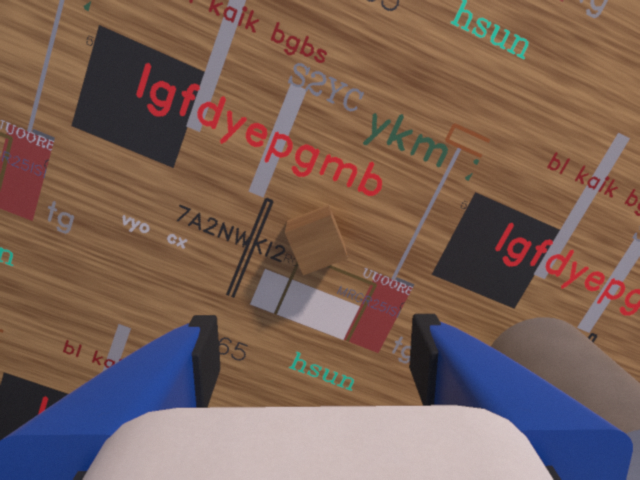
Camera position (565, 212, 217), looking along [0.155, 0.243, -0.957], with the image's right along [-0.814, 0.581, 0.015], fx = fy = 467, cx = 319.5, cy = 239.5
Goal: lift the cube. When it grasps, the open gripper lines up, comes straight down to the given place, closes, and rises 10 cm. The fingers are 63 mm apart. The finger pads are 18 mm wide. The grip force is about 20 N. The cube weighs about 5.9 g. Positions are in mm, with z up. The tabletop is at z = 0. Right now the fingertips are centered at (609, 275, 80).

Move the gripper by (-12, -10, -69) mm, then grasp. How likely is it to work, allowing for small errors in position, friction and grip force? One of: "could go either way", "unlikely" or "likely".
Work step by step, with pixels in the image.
Open fingertips: (254, 238) and (390, 238)
Their height above the table: 11 mm
Way in: clear.
The fingers overlap it by 10 mm from their tips.
Width at the pads: 27 mm
Once gripped, the pads press on it head-on.
Weight: about 5.9 g
Center of mass: (316, 238), 0 mm horizontally from the middle of where it's gripped
The pads can hold that.
Answer: likely

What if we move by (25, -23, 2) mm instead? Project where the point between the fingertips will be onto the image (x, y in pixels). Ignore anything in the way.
(210, 335)

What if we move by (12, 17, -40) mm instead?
(315, 338)

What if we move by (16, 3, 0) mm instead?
(282, 373)

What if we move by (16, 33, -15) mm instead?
(331, 406)

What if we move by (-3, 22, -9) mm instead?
(358, 369)

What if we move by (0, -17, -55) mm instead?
(291, 251)
